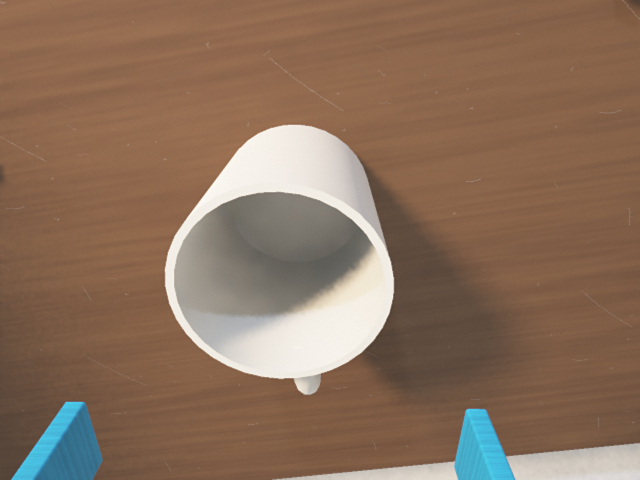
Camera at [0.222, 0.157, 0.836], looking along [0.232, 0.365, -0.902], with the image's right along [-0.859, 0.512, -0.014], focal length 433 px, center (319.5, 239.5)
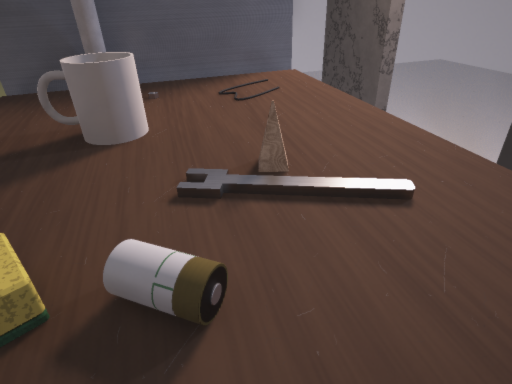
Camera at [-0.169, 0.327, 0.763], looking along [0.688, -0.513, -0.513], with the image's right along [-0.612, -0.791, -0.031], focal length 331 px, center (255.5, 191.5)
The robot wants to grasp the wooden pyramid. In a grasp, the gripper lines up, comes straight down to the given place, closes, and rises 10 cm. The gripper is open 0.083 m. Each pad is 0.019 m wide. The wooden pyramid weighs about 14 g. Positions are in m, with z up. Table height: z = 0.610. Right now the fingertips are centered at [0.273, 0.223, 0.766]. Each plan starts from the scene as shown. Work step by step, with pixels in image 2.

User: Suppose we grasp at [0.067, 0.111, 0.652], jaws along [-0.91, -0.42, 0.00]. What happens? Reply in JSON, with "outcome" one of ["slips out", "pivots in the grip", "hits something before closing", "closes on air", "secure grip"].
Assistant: Open fingertips: [249, 118] and [326, 129]
Their height above the table: 0.042 m
Way in: clear.
The fingers overlap it by 0.015 m from their tips.
They meet a corner or a slope.
That's too steep for friction to hold.
Answer: {"outcome": "slips out"}

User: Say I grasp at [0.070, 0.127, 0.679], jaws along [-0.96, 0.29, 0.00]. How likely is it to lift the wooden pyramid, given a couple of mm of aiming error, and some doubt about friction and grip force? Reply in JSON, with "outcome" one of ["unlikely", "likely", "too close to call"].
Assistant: Open fingertips: [255, 88] and [291, 110]
Their height above the table: 0.069 m
Way in: clear.
Between the pads: nothing. They close 0.002 m short of it.
Answer: {"outcome": "unlikely"}
